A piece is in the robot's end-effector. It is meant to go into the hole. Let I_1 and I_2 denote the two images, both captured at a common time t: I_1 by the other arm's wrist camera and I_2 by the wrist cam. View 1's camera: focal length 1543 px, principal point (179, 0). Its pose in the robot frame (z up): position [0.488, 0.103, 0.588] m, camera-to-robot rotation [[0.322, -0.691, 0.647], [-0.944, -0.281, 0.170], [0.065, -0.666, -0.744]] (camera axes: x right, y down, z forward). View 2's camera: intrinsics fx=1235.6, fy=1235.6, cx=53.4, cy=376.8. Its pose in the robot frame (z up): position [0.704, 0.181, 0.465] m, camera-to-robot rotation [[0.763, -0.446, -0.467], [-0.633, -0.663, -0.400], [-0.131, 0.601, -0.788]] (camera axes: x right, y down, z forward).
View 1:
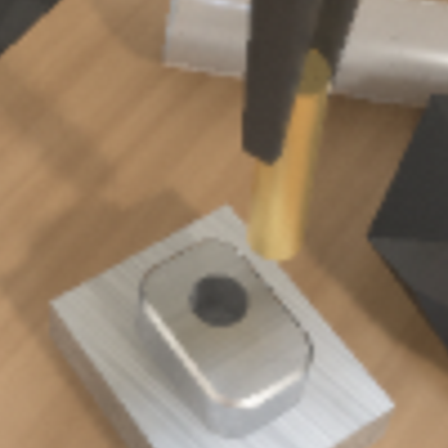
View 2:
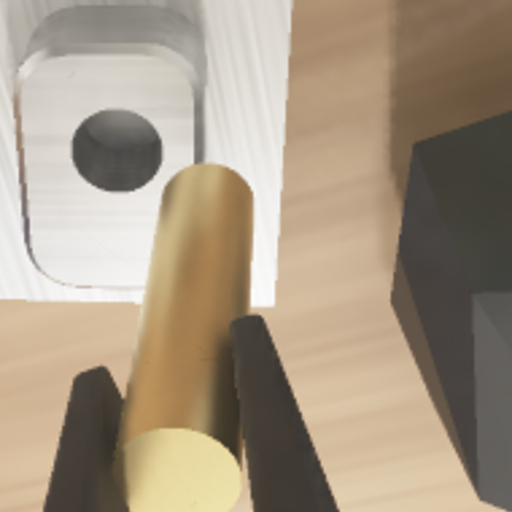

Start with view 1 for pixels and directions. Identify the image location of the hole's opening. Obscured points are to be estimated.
(218, 300)

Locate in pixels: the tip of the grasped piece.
(275, 236)

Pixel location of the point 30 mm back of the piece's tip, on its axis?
(287, 144)

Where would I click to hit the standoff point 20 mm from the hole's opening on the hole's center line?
(227, 245)

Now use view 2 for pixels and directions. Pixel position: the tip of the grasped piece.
(207, 205)

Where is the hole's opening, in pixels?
(116, 151)

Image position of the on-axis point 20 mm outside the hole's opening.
(101, 230)

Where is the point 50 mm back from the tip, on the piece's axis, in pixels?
(176, 474)

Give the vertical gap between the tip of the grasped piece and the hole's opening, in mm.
13.5 mm

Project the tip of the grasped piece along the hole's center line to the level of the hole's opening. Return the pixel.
(210, 154)

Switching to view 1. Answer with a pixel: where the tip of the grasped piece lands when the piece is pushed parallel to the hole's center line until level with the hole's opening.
(267, 273)

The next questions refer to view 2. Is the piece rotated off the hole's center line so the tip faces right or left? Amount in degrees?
Right, 1°

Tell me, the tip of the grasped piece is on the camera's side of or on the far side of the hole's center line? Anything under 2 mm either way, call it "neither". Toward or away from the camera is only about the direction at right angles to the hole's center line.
neither

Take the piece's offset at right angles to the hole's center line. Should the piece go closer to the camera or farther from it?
Farther

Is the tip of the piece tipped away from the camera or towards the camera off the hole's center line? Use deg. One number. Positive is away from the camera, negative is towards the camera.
+1

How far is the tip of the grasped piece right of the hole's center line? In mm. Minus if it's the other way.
+12.0

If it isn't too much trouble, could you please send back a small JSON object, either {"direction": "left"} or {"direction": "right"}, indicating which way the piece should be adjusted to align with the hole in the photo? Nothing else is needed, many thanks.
{"direction": "left"}

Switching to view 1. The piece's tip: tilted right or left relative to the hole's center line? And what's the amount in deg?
Right, 2°

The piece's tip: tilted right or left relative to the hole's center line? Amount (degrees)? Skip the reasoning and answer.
Right, 2°
